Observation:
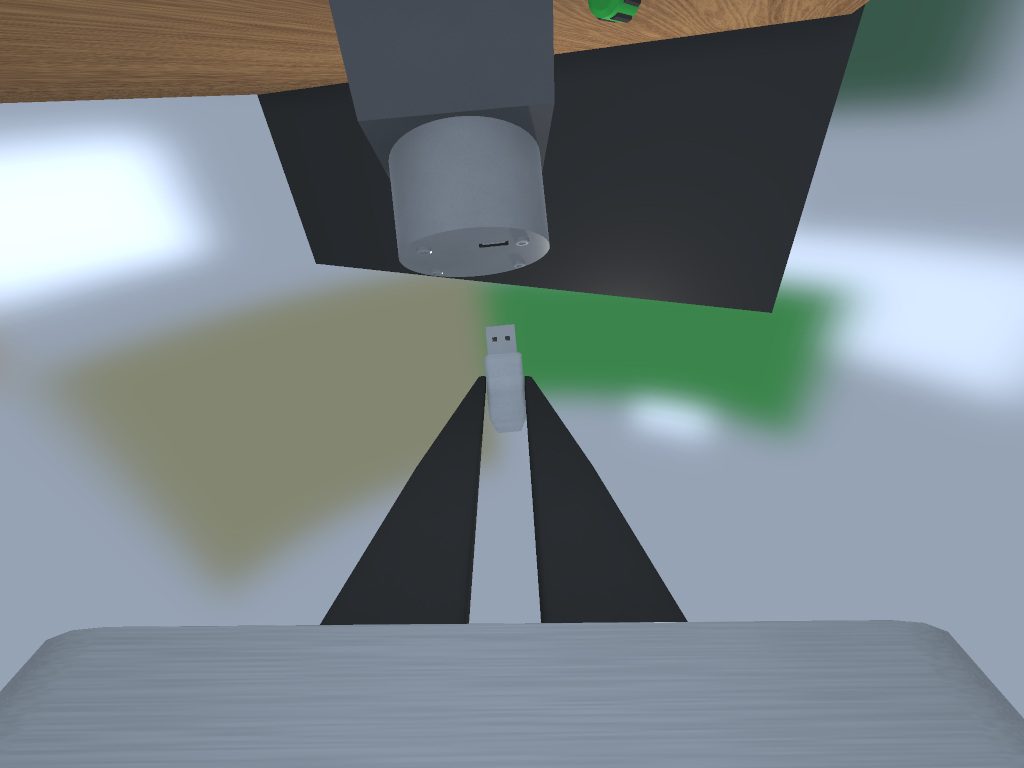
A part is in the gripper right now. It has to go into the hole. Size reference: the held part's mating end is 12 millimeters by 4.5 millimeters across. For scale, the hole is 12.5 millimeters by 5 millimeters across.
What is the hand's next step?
Tilt the part's rear end 5 degrees away from the camera, pivoting on its tip. Move the part 1.1 mm right and 2.5 mm away from the camera. Then push it straight in.
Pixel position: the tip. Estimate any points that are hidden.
[499, 326]
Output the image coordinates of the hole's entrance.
[493, 244]
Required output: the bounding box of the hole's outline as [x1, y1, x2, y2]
[478, 240, 508, 247]
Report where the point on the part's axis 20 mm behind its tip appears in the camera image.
[504, 374]
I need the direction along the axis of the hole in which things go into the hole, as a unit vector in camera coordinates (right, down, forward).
[-0.11, -0.99, 0.00]
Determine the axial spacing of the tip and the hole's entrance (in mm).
35.0
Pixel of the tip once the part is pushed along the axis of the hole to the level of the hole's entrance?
[491, 242]
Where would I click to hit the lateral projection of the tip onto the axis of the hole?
[502, 326]
